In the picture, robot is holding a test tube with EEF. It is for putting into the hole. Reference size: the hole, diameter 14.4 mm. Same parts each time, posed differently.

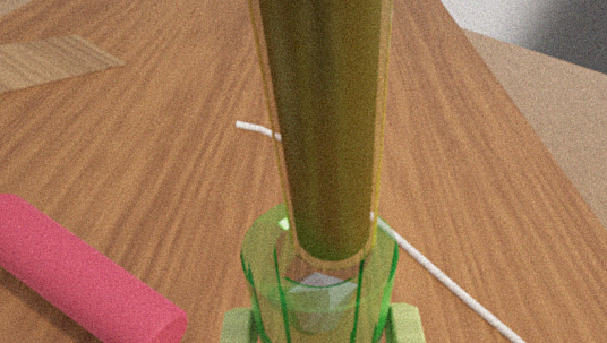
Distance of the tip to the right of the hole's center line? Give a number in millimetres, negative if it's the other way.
2.1

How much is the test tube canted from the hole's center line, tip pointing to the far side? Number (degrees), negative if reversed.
3
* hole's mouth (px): (319, 245)

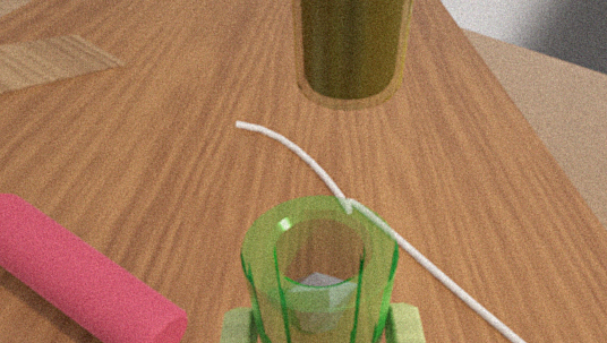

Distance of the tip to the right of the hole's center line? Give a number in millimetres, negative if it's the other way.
3.6

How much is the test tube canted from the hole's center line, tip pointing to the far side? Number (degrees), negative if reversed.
0
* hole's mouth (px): (319, 245)

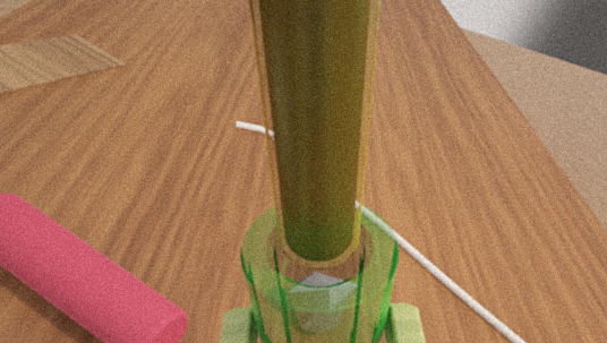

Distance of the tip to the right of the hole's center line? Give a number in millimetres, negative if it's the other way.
0.0

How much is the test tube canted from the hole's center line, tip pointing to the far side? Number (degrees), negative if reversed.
0
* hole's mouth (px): (319, 245)

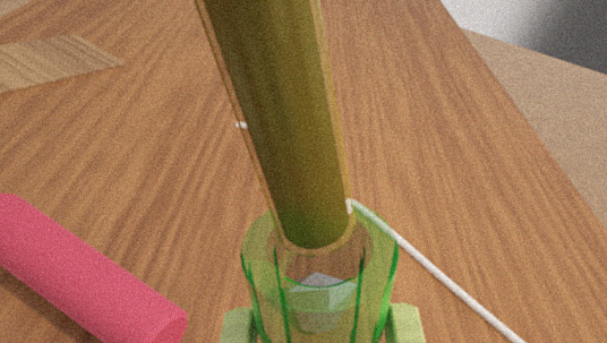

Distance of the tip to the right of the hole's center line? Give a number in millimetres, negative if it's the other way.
-0.1

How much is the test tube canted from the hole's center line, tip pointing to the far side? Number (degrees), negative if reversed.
-3
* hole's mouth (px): (319, 245)
